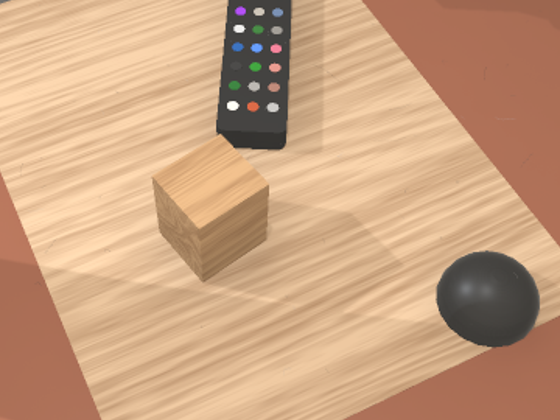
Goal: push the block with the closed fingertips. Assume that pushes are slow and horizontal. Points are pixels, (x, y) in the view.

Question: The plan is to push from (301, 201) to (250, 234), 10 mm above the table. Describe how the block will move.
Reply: It slides, and turns clockwise by about 10° (seen from above).
